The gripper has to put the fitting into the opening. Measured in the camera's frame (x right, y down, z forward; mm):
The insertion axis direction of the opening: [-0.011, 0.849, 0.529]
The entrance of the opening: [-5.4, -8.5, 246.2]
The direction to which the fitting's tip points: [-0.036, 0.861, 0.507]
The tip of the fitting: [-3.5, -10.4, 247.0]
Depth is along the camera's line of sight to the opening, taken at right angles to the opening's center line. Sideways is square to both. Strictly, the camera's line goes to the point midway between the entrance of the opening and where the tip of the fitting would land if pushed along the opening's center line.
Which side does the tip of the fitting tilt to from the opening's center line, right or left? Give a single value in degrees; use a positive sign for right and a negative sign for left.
-1
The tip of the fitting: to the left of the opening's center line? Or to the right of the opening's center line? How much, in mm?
1.9 mm right
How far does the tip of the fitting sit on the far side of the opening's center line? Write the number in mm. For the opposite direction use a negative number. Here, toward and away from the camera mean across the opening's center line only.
1.7
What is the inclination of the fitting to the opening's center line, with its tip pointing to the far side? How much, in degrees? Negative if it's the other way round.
-1
